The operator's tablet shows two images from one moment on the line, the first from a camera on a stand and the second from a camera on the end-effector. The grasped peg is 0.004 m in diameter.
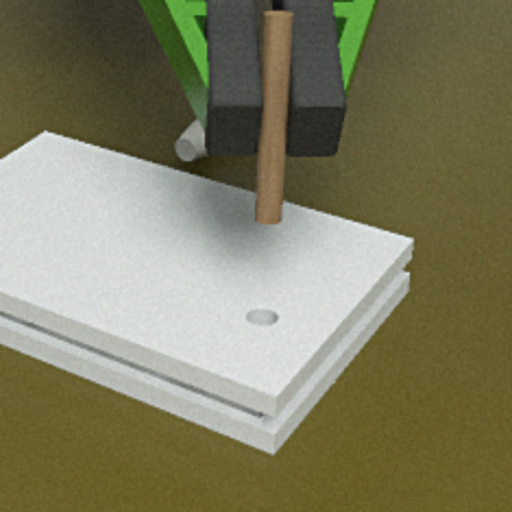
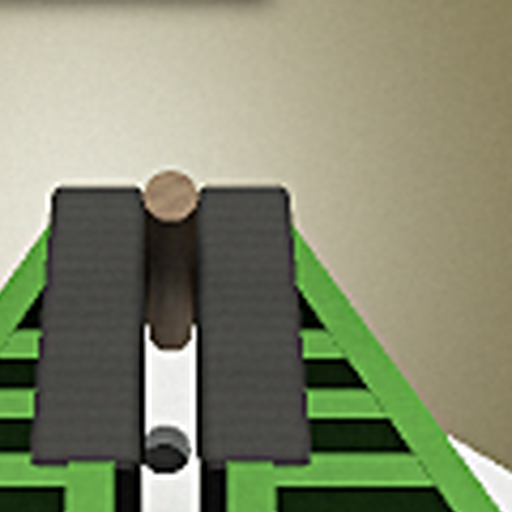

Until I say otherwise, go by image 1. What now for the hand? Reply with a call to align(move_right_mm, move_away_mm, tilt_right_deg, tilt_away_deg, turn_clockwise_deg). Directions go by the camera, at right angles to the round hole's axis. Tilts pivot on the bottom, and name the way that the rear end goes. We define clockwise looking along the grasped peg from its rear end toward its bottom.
align(-0.3, 2.3, -1, -10, 0)
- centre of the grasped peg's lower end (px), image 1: (268, 220)
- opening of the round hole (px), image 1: (262, 316)
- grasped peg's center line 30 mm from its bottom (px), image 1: (278, 21)
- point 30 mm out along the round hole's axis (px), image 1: (268, 148)
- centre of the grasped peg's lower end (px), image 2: (170, 331)
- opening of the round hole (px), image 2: (165, 449)
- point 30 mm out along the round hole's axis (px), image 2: (175, 291)
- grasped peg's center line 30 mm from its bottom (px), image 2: (170, 201)
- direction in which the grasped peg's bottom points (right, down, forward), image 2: [0.00, 0.40, 0.92]
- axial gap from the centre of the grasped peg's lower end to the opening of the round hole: 19.1 mm
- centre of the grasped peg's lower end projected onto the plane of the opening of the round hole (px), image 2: (164, 428)
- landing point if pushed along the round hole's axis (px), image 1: (264, 324)
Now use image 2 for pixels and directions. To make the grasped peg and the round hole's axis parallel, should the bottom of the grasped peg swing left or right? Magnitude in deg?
left, 1°
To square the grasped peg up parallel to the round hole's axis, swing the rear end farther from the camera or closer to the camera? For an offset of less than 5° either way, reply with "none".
farther
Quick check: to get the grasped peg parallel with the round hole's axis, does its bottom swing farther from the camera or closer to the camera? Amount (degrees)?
closer, 10°
